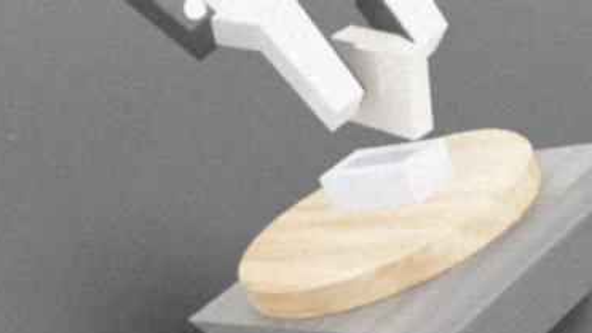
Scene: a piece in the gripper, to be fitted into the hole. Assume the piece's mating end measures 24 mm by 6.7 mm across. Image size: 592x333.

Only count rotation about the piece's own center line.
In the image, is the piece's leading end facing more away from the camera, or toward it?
away

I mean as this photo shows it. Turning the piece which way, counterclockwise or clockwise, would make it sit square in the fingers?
clockwise
